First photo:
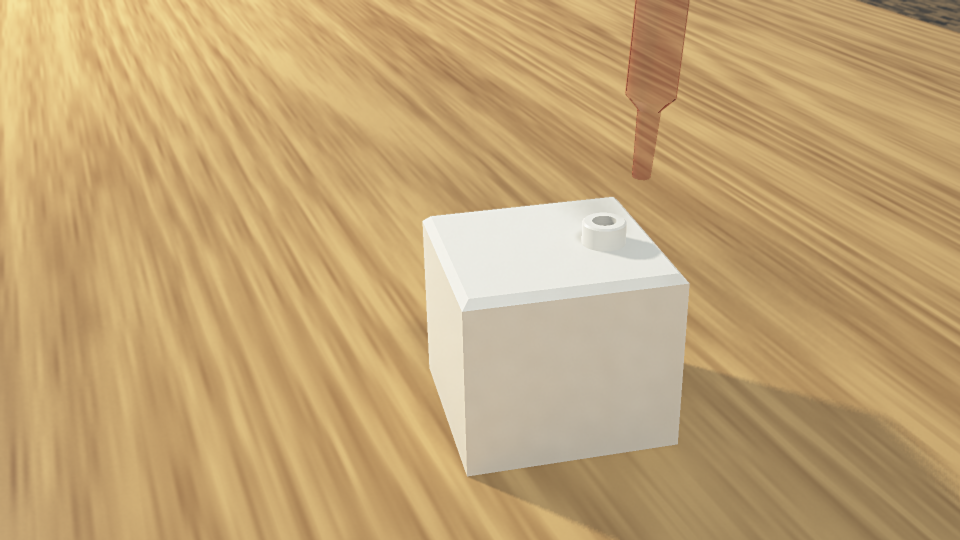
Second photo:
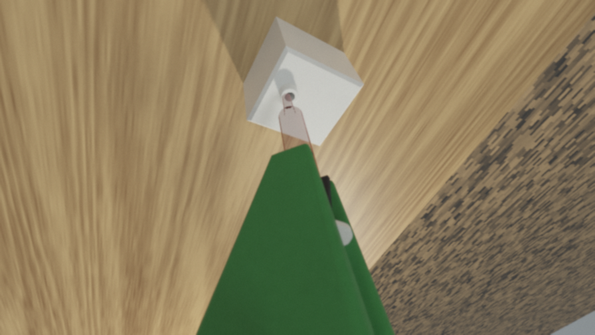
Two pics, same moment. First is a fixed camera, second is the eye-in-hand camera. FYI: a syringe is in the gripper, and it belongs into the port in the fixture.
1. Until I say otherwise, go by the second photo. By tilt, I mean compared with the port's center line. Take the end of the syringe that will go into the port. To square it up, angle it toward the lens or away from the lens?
Toward the lens

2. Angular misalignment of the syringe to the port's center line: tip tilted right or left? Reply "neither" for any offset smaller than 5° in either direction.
neither

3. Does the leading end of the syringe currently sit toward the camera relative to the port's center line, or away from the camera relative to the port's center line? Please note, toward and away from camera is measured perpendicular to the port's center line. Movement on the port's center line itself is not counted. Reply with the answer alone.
toward

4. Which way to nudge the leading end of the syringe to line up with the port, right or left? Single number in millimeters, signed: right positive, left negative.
1.7

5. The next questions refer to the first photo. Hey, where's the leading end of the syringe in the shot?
(641, 176)

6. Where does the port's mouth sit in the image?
(604, 220)

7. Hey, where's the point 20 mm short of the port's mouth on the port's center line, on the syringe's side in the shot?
(607, 132)

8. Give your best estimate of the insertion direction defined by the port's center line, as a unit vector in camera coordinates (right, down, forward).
[0.02, 0.89, 0.45]

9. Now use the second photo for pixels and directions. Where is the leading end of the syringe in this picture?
(286, 97)

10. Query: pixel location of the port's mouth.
(289, 96)

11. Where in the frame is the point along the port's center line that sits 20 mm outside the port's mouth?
(296, 119)

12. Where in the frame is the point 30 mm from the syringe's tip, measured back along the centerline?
(294, 132)

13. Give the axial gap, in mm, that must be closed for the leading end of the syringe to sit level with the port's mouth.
11.3 mm

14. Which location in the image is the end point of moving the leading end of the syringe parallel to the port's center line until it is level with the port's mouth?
(282, 85)

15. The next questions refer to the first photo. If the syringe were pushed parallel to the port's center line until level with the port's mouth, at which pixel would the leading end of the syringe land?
(638, 225)

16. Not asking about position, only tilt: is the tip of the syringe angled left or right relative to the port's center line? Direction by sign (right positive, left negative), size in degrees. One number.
-4

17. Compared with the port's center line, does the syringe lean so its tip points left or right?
left

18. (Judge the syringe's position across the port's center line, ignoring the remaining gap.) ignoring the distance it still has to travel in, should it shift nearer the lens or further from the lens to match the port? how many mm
further from the lens, 2.0 mm
